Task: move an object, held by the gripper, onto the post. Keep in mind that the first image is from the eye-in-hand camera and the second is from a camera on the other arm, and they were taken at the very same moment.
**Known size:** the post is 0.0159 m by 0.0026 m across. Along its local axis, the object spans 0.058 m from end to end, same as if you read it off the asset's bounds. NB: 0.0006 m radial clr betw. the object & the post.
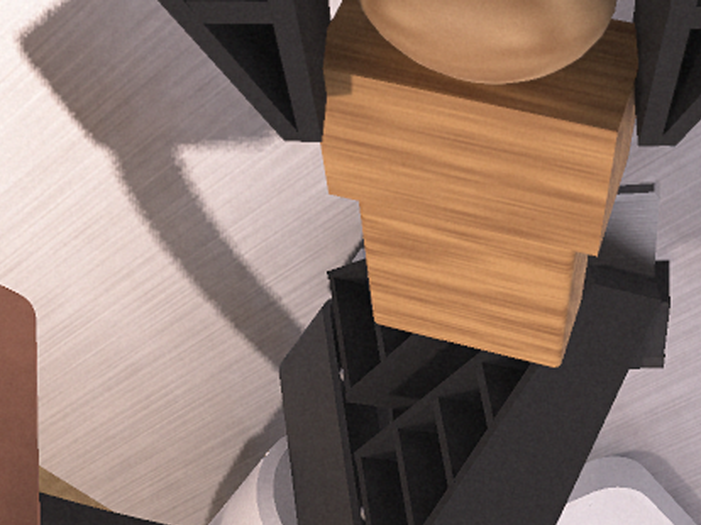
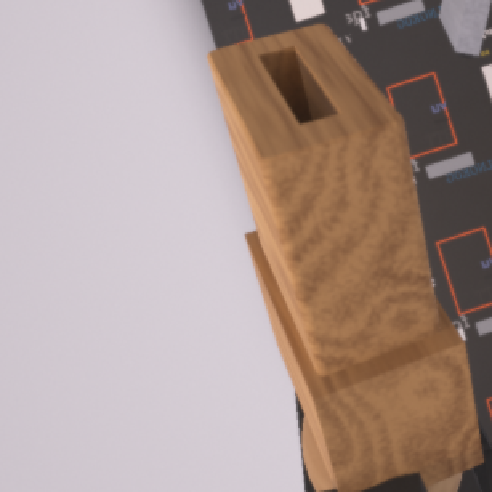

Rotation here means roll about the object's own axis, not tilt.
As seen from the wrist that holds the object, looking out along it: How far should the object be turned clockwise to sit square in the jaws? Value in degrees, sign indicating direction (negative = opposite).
-16

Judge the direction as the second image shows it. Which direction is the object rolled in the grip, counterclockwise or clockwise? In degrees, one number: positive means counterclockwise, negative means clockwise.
16

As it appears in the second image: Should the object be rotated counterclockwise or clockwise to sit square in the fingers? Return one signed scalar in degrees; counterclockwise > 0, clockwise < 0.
-16
